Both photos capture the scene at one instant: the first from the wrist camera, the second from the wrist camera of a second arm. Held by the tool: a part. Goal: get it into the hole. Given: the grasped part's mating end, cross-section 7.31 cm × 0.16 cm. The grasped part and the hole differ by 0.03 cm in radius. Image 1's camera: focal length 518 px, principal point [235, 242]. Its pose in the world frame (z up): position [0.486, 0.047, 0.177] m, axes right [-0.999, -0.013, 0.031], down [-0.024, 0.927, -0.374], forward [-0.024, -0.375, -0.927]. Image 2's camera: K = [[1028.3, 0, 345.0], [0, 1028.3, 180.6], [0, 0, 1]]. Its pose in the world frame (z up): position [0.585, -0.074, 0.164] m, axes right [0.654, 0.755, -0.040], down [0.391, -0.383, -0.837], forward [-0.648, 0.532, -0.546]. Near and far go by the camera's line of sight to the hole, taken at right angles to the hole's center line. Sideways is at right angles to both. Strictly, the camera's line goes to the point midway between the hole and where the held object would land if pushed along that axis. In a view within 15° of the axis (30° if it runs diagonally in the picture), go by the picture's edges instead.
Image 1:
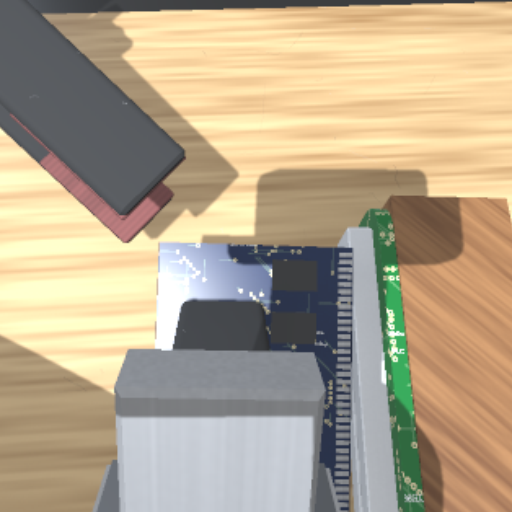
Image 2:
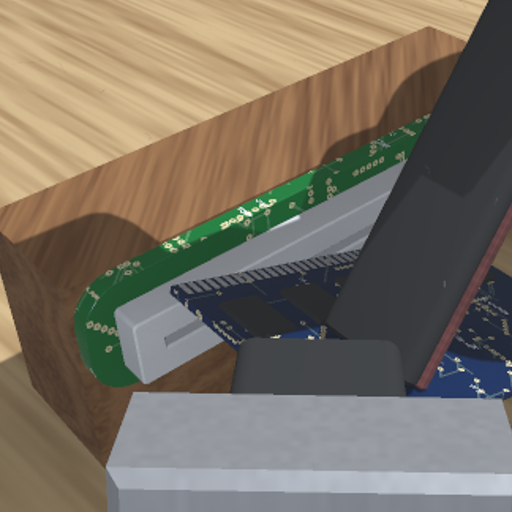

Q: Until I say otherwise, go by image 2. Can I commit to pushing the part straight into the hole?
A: Not yet. Turn the part 18.5° counterclockwise, as seen from its tail end. Then push it straight in.

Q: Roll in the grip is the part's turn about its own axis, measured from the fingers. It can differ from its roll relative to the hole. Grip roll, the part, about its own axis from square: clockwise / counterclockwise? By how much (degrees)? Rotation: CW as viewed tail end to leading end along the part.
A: Counterclockwise, 20.9°

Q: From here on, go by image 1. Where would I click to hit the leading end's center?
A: [350, 383]

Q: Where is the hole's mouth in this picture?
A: [352, 383]

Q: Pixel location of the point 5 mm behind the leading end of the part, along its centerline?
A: [332, 383]

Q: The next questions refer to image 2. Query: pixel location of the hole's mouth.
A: [318, 259]

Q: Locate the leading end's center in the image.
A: [319, 259]

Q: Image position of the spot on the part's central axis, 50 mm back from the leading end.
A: [500, 386]

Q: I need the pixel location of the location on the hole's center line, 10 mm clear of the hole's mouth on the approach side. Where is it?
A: [350, 281]

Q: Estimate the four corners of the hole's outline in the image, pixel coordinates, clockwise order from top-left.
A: [171, 335], [440, 188], [440, 196], [172, 344]

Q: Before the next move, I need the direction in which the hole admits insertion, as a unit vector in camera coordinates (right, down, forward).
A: [-0.65, -0.39, 0.65]

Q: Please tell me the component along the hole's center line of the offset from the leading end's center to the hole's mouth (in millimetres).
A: 0.4 mm

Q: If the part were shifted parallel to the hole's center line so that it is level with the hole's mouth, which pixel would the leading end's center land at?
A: [318, 259]

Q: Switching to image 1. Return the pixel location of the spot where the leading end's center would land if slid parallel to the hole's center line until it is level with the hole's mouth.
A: [352, 383]
